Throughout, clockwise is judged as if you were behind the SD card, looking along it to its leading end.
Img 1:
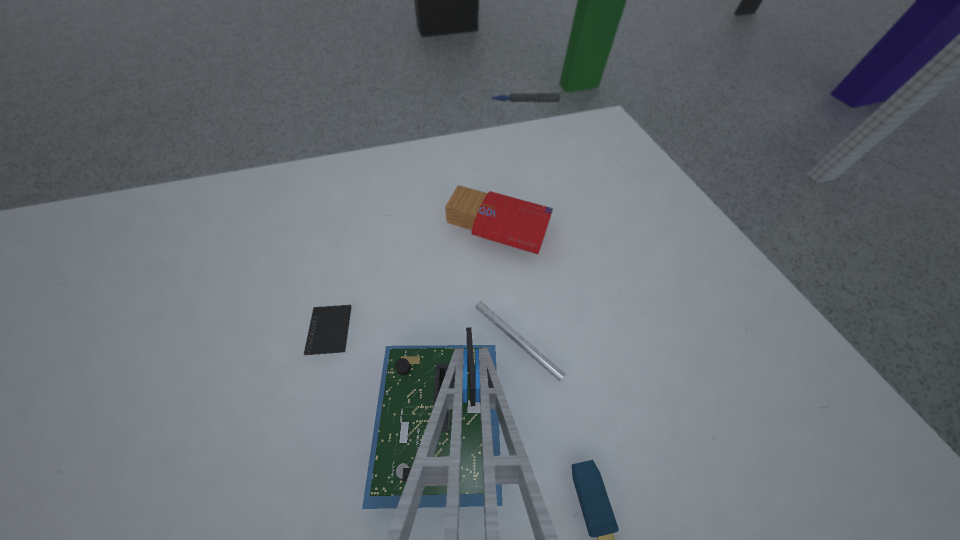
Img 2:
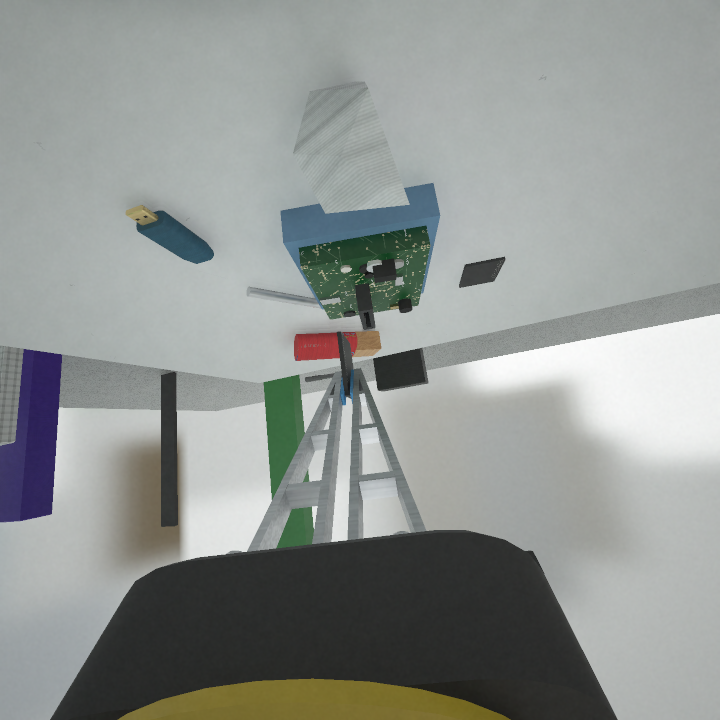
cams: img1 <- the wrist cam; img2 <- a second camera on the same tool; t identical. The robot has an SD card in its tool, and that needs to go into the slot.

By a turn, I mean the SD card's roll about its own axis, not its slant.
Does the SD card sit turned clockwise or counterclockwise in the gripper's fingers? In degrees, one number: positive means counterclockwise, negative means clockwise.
4
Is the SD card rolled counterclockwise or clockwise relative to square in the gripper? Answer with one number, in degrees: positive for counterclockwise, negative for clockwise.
4
